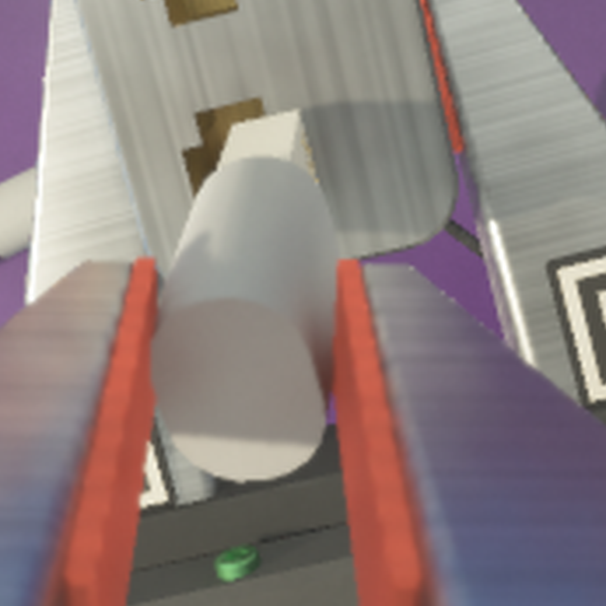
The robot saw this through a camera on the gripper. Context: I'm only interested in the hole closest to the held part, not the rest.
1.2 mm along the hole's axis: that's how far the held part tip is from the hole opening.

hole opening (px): (242, 162)
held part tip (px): (280, 171)
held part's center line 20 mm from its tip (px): (262, 261)
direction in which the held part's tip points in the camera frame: [0.10, -0.38, 0.92]
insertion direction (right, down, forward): [0.05, -0.23, 0.97]
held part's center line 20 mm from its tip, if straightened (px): (273, 222)
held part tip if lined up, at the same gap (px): (241, 164)

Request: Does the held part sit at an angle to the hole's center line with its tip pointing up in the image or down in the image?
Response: up

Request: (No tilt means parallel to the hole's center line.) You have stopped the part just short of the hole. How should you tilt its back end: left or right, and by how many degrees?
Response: Right, 2°

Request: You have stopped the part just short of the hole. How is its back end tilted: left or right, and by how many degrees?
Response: Left, 2°
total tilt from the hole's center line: 10 degrees
